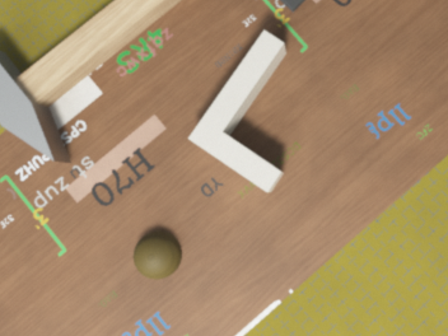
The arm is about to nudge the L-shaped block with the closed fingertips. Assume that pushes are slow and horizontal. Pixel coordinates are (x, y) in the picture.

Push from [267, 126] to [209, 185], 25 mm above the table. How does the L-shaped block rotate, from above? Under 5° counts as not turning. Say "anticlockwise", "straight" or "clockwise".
clockwise
